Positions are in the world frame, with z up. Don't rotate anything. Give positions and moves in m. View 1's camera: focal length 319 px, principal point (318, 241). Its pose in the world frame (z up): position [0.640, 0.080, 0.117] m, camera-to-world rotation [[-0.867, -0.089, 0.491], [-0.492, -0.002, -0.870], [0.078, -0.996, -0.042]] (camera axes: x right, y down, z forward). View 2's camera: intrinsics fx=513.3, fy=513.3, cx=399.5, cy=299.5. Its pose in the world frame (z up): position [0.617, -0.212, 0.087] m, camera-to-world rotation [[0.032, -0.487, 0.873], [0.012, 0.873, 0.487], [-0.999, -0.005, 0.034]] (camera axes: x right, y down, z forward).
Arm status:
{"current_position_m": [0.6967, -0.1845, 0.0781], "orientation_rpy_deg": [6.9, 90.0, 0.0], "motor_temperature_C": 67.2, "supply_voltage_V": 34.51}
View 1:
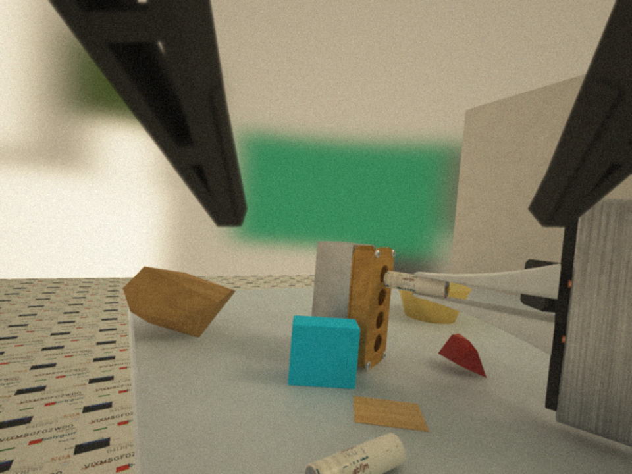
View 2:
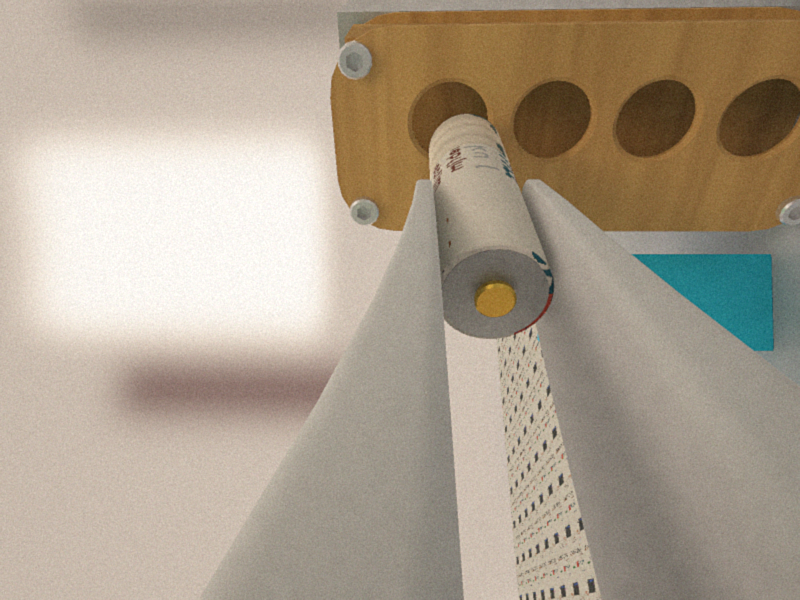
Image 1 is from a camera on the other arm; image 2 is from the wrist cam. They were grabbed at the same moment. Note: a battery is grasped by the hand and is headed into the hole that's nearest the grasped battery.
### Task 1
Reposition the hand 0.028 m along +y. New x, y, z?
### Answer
[0.6967, -0.1565, 0.0781]
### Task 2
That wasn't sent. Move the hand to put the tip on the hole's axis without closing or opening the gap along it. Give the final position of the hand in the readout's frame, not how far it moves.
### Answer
[0.6962, -0.1885, 0.0810]
